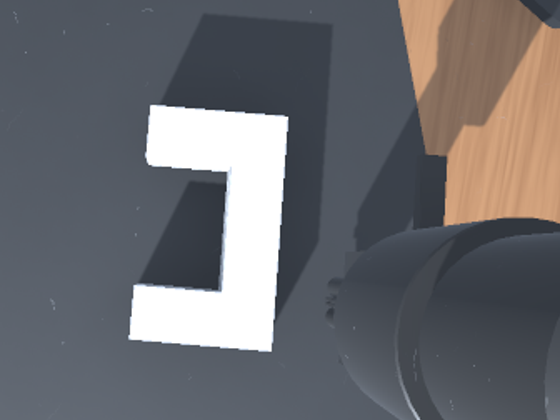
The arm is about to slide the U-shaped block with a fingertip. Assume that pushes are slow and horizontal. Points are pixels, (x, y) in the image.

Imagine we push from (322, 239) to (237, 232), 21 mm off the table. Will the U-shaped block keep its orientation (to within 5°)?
Yes.
